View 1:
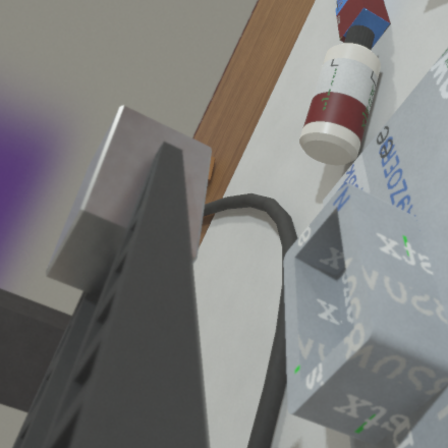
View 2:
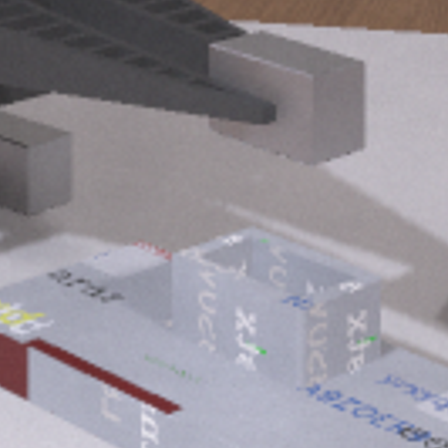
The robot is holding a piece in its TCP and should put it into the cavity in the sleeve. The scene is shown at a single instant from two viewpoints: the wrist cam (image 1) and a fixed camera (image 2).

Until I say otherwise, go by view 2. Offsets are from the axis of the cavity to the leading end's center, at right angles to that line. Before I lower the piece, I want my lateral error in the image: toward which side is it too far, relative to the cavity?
The right.

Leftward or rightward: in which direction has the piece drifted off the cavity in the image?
Rightward
